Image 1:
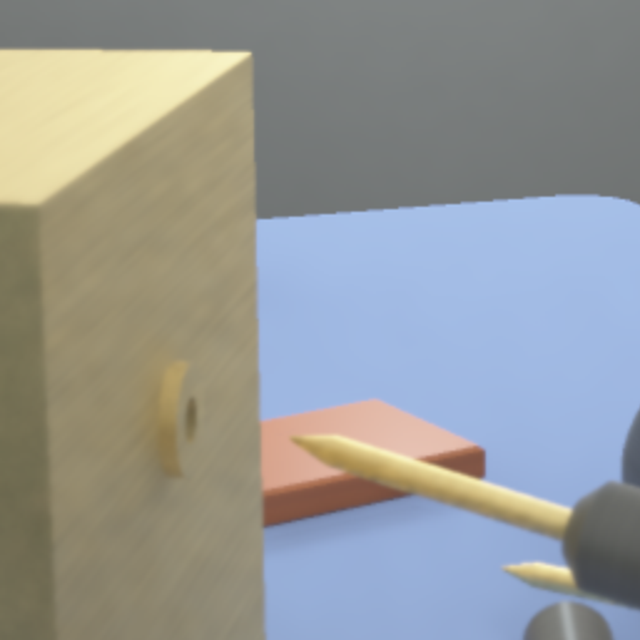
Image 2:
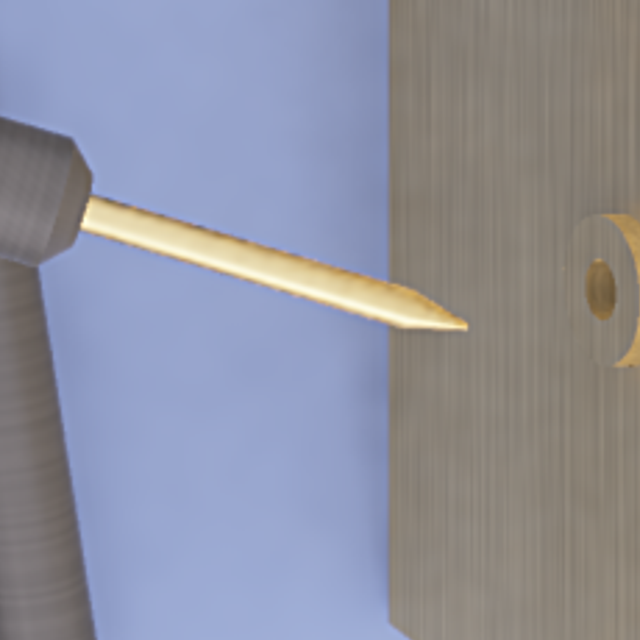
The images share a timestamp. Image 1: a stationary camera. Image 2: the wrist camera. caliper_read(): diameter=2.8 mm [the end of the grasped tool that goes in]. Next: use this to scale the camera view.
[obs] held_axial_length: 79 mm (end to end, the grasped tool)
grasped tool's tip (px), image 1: (290, 438)
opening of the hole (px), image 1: (191, 420)
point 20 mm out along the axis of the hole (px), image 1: (417, 430)
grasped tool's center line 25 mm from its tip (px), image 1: (552, 521)
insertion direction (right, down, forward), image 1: [-0.98, -0.02, 0.21]
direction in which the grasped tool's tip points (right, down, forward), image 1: [-0.87, -0.23, 0.44]
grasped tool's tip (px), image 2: (467, 326)
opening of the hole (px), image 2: (600, 289)
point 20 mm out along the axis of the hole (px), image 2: (309, 292)
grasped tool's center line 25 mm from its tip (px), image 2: (110, 219)
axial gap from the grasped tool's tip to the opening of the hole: 8.3 mm
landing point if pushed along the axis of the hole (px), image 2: (584, 325)
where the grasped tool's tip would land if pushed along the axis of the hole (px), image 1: (199, 433)

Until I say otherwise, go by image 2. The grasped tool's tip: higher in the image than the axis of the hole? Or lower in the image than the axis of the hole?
lower

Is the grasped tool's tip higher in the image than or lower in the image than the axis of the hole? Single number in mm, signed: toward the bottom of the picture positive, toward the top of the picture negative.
2.4

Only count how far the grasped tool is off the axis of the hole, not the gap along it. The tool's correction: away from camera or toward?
Toward the camera.

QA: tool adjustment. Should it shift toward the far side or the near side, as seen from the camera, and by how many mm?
Near side, 2.5 mm

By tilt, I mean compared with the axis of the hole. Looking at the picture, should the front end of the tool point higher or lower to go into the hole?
higher

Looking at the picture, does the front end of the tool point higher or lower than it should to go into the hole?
lower

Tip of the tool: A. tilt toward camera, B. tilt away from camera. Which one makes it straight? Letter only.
B

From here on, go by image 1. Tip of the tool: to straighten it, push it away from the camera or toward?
Toward
